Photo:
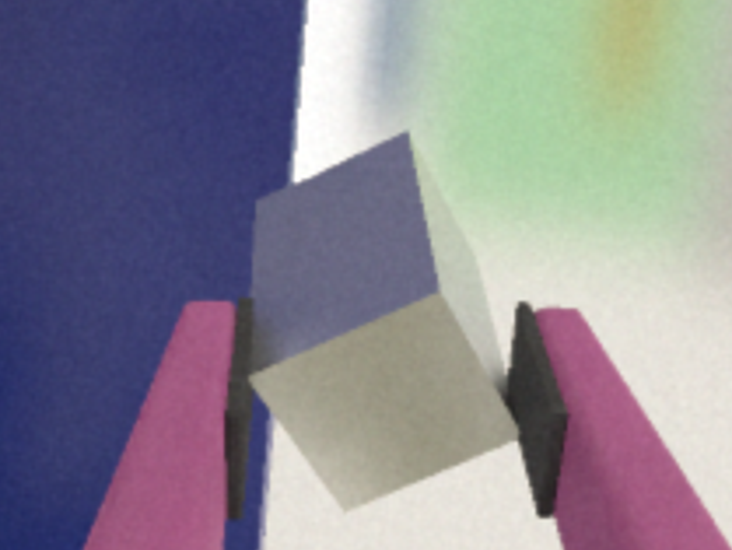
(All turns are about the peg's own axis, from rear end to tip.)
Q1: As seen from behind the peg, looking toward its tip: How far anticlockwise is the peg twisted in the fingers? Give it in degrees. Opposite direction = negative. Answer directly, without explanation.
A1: 29
